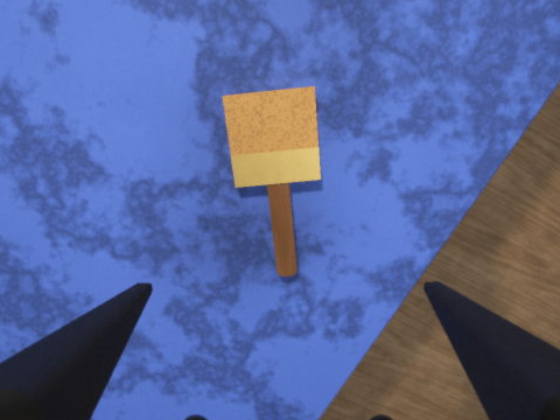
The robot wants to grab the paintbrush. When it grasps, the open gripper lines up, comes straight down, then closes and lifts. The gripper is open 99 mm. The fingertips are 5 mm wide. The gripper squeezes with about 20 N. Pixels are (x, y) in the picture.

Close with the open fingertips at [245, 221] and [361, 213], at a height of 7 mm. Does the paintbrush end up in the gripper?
Yes.
